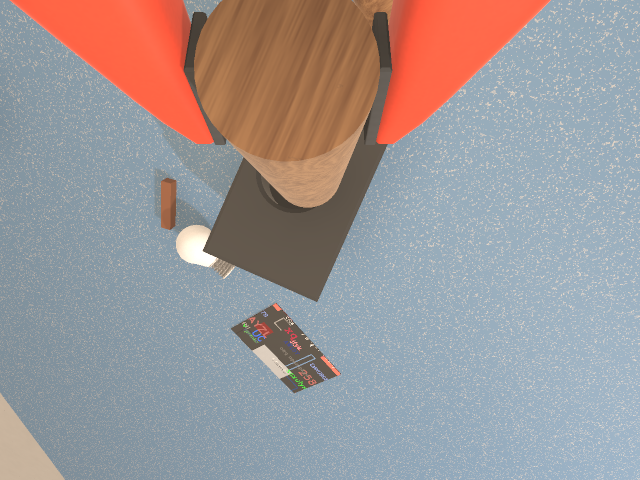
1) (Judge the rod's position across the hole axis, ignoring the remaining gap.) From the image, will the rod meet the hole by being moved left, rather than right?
Yes
